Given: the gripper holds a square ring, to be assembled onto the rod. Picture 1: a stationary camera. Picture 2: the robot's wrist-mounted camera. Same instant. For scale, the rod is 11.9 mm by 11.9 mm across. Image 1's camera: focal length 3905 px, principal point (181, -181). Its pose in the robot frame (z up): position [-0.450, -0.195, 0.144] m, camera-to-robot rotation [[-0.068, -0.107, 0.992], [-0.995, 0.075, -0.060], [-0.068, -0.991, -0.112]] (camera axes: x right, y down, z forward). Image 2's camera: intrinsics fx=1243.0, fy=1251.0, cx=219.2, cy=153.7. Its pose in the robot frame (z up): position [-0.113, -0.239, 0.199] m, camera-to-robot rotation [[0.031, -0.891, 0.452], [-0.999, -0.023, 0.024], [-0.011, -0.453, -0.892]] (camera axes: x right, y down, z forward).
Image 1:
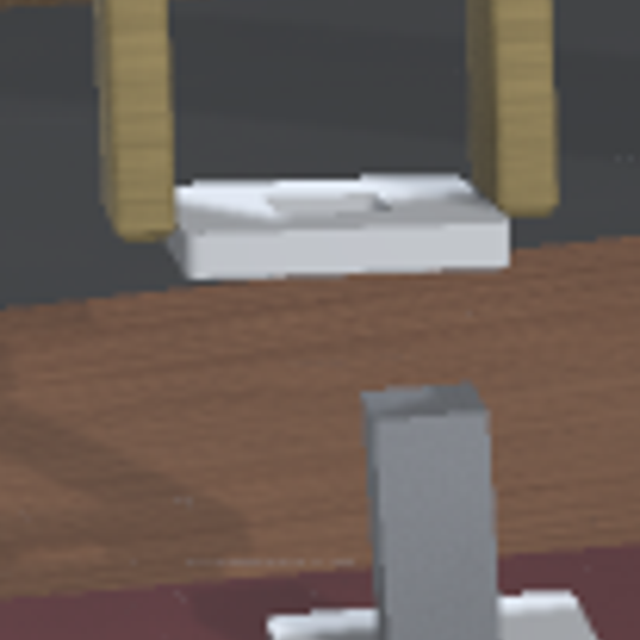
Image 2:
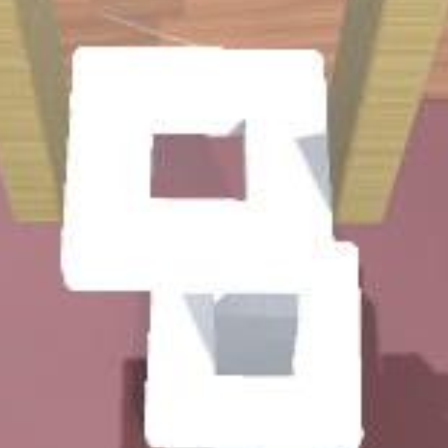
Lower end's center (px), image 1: (328, 248)
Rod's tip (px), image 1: (423, 401)
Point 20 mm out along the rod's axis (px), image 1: (412, 216)
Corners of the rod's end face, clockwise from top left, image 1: (361, 391), (471, 382), (487, 411), (374, 420)
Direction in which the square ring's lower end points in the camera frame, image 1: [0.02, 1.00, 0.06]
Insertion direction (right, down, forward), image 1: [0.07, 0.99, 0.11]
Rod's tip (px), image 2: (257, 275)
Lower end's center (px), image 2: (197, 174)
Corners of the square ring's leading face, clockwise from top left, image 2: (76, 65), (318, 70), (330, 294), (62, 291)
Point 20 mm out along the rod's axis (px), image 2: (259, 217)
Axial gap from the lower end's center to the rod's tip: 15.5 mm
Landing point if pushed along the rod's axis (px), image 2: (200, 222)
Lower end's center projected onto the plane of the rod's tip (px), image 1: (337, 389)
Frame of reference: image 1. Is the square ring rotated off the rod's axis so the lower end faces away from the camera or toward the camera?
Toward
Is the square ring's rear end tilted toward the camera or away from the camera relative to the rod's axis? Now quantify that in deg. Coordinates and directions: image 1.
Away, 3°
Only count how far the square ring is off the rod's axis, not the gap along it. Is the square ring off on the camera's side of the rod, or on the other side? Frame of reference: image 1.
the other side
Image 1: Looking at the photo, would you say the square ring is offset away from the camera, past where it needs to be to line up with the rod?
Yes
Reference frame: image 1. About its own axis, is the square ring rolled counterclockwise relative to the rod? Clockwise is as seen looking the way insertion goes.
Yes
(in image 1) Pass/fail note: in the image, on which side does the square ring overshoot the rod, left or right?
Left
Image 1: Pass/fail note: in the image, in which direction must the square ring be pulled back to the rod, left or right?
Right
